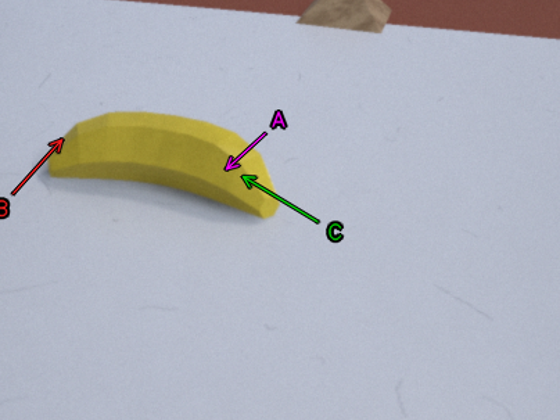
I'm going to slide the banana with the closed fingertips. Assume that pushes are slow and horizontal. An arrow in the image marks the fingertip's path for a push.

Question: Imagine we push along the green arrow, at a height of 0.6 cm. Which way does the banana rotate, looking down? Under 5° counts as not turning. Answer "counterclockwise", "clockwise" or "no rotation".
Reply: counterclockwise
